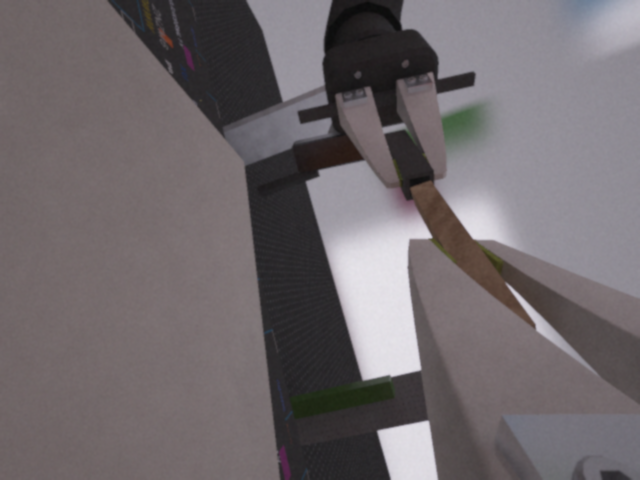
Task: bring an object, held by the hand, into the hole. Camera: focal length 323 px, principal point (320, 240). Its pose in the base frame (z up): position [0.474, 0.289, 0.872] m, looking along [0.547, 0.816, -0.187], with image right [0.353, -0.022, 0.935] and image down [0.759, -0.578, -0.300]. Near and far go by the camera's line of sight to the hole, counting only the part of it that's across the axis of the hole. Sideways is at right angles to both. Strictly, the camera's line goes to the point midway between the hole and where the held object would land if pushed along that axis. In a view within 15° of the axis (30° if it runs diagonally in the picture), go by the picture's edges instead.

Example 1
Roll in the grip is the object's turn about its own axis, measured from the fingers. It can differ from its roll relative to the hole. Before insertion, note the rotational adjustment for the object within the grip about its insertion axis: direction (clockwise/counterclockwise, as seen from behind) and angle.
Clockwise, 23.3°
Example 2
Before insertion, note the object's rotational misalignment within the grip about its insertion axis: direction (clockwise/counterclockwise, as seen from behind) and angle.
Counterclockwise, 23.3°
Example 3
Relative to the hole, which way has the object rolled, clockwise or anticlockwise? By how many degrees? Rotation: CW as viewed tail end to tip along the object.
anticlockwise, 10.0 deg
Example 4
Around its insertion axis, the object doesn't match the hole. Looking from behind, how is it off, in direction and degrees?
Counter-clockwise by 10.0°
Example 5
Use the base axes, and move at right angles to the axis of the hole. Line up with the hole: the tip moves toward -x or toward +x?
+x
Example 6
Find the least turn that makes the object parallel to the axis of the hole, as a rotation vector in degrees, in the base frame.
[0, 0, 4]
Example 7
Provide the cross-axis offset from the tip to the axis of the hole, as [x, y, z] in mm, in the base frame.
[10.1, -0.1, 2.9]
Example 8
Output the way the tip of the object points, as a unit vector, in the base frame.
[0.07, 1.00, 0.02]
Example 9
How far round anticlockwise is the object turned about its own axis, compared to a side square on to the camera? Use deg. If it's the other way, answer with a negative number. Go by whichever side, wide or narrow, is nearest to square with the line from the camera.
-14.5
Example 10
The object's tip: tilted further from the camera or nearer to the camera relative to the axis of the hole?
further
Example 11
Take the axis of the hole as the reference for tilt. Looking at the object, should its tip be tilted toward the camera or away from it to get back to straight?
toward
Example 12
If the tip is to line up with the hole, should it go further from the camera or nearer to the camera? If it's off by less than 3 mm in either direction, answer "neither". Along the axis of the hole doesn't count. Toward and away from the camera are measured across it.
further
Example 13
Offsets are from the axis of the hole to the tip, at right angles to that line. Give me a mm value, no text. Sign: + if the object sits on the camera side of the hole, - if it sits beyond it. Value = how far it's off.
11
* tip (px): (422, 193)
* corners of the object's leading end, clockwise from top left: (410, 187), (430, 180), (435, 198), (414, 205)
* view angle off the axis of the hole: 31.0 deg
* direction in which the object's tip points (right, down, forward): [0.02, -0.53, 0.85]
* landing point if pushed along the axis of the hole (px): (410, 171)
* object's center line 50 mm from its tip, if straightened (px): (462, 264)
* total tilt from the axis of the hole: 3.9 deg
